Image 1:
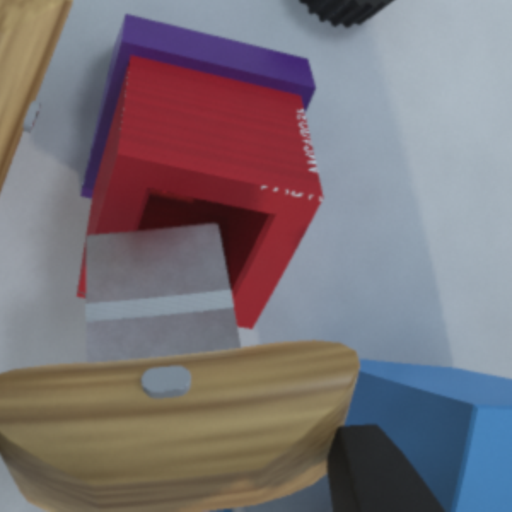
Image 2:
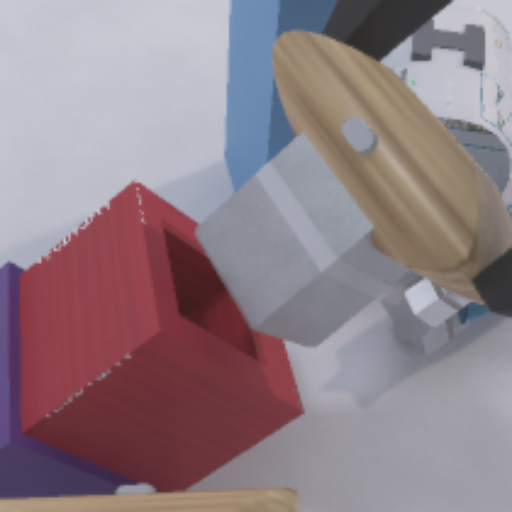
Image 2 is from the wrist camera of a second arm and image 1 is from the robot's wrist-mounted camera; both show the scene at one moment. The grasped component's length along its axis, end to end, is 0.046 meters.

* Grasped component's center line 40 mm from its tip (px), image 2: (418, 150)
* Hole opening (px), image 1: (193, 247)
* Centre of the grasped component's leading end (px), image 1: (155, 269)

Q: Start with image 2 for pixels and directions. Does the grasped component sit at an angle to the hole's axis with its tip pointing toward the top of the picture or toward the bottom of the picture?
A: Down

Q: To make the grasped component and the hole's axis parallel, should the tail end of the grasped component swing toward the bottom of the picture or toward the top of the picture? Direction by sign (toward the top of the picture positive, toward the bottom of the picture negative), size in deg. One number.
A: -4

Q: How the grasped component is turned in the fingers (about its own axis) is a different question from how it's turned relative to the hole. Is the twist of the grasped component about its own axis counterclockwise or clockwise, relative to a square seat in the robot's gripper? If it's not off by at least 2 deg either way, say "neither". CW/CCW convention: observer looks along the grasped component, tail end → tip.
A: Counterclockwise
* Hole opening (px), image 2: (213, 291)
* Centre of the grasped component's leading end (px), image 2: (253, 292)
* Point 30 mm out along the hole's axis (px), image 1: (193, 370)

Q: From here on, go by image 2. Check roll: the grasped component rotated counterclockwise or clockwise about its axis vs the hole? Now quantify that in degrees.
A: Counterclockwise, 18 deg

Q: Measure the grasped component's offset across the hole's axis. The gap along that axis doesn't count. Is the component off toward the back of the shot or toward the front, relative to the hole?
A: Toward the front
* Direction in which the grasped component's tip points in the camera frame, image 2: [-0.72, 0.65, 0.24]
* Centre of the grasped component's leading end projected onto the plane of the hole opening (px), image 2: (216, 319)

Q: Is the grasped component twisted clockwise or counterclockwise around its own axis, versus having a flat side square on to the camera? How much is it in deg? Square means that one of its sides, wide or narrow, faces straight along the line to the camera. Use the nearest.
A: Clockwise, 28 deg

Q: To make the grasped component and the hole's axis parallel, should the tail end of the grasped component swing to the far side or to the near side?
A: Near side

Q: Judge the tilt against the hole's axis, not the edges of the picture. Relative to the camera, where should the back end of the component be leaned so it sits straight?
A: Toward the camera
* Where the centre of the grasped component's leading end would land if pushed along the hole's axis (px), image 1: (157, 235)
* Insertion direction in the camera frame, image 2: [-0.74, 0.58, 0.33]
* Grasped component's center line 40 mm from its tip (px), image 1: (174, 462)

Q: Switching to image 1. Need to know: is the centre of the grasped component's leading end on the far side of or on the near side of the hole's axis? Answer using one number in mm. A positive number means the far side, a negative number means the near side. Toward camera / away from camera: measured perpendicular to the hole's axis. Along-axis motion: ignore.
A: -3.2

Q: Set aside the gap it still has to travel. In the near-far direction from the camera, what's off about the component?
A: It's too near the camera.
